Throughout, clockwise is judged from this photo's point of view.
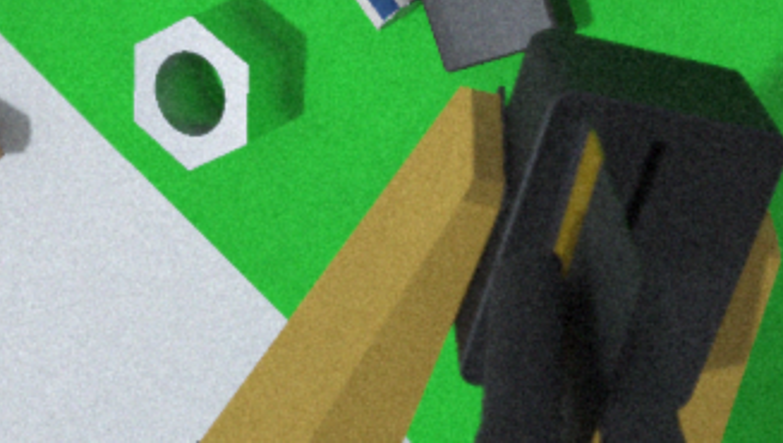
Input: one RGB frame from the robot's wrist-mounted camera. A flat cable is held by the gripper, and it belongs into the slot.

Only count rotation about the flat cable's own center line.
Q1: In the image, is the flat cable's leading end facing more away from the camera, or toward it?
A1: away

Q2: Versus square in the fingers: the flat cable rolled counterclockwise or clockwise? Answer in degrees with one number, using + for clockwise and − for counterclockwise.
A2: 15.5

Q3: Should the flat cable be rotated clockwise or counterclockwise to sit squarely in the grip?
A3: counterclockwise
